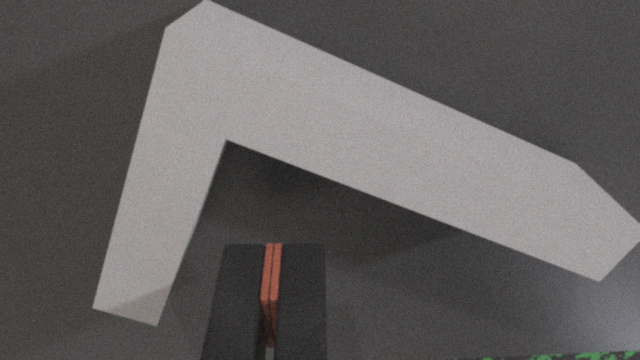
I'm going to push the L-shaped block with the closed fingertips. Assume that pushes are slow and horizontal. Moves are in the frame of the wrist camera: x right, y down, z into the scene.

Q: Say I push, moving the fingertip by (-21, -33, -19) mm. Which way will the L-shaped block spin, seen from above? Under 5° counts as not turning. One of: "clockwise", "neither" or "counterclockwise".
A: clockwise
